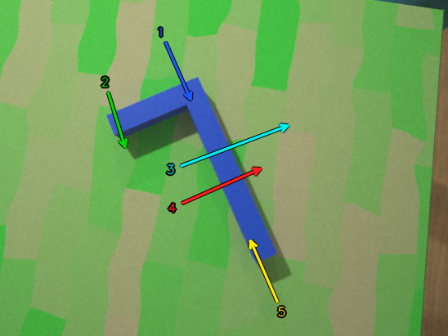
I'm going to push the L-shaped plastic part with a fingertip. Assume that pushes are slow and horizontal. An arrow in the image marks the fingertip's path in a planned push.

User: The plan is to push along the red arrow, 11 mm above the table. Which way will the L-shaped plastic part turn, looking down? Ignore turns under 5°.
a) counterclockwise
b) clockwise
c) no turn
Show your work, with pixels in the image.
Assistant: The push goes from (182, 203) to (260, 168).
In the image, it goes mostly right.
The center of mass is at (202, 151).
The push's line passes below the center of mass.
Pushing right, below the center of mass, turns it counterclockwise.
Answer: a
